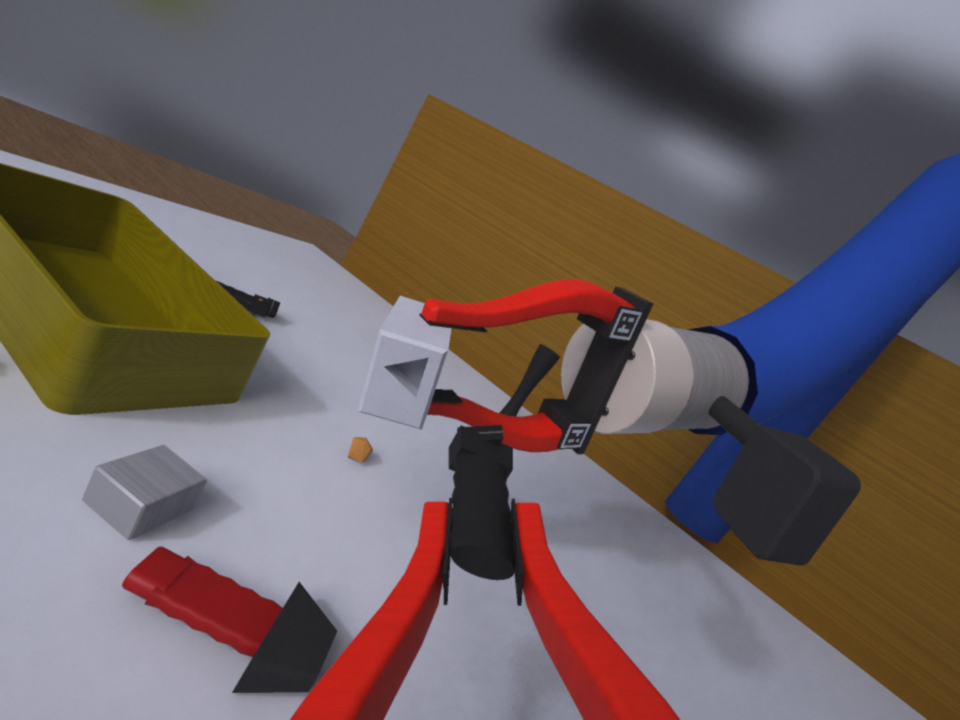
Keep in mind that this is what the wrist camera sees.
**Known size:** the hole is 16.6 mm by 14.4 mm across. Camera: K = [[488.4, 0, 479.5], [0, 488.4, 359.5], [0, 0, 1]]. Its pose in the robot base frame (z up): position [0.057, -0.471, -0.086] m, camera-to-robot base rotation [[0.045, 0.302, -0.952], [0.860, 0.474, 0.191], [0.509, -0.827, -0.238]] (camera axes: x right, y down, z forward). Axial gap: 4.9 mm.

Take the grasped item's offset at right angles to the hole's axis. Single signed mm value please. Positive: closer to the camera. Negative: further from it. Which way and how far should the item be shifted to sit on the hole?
19.2
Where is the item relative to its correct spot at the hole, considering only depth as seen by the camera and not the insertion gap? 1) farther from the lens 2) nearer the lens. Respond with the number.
1
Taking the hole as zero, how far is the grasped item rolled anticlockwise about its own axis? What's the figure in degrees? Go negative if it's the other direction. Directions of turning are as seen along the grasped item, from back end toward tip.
-8.5
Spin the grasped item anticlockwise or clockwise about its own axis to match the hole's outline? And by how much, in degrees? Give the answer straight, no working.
8.5° anticlockwise
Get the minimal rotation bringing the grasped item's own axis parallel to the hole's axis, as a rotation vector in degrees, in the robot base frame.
[0, 0, 0]
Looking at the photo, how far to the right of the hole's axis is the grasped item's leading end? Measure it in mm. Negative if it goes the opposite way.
28.4
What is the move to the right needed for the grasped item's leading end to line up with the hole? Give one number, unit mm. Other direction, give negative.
-28.4
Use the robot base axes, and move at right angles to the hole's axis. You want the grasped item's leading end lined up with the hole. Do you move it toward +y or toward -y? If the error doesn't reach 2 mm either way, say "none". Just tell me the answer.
-y
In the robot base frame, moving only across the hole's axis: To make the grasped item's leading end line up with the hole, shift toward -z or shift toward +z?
+z
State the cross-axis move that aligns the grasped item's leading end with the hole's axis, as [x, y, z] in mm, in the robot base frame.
[0.5, -33.7, 6.7]
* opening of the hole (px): (409, 374)
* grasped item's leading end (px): (480, 436)
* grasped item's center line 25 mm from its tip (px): (481, 476)
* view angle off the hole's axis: 23.9°
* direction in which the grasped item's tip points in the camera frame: [-0.01, -0.36, 0.93]
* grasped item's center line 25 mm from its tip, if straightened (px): (481, 476)
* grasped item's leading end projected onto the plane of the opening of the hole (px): (480, 430)
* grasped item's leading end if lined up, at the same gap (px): (407, 379)
